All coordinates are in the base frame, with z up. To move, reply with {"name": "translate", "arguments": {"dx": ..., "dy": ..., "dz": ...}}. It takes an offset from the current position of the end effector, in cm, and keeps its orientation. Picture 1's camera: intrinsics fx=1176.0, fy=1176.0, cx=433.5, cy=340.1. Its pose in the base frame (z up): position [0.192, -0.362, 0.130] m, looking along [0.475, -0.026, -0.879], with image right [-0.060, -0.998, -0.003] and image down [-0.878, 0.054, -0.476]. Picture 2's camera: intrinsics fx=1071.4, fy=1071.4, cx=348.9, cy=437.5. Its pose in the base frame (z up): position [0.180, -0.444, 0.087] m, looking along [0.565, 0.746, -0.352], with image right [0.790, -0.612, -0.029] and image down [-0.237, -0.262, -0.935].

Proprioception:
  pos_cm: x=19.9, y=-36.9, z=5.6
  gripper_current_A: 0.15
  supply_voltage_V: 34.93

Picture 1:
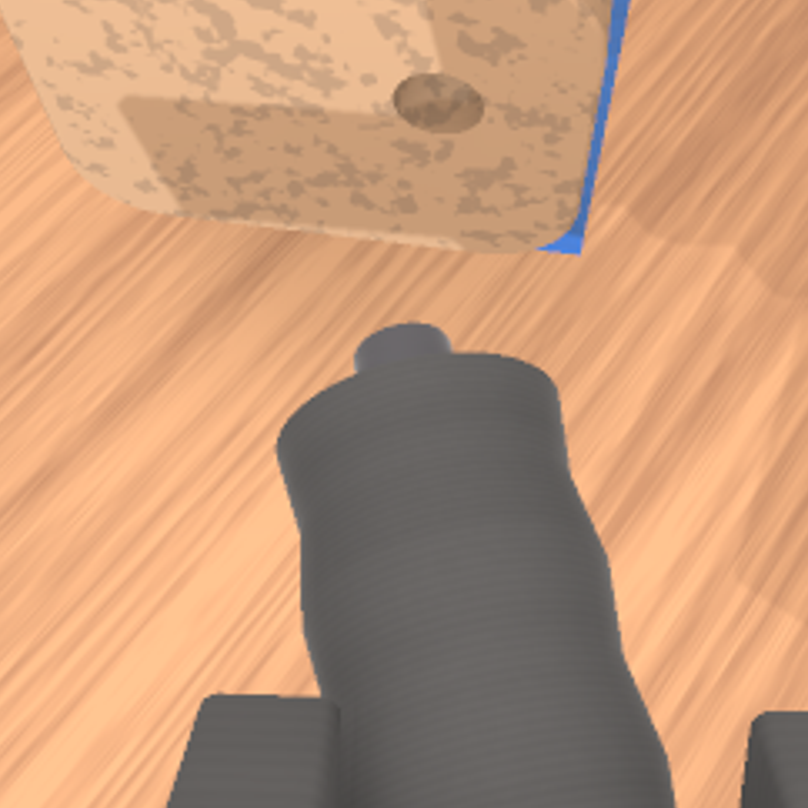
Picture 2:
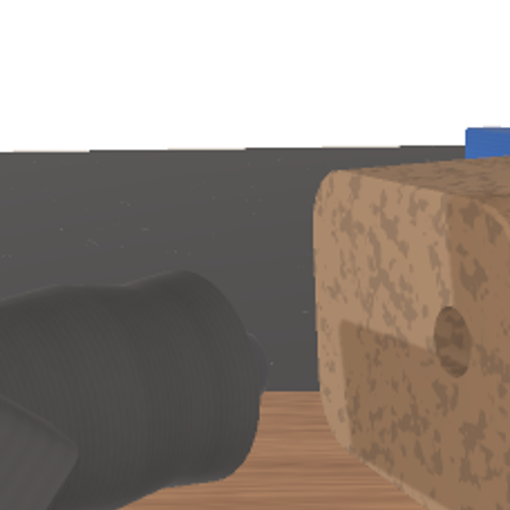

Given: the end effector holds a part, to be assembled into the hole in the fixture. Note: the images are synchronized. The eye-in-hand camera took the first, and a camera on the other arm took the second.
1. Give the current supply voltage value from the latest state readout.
34.93 V
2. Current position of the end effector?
x=19.9, y=-36.9, z=5.6
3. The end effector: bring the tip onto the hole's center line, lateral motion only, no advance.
{"name": "translate", "arguments": {"dx": 0.0, "dy": 0.1, "dz": -0.1}}
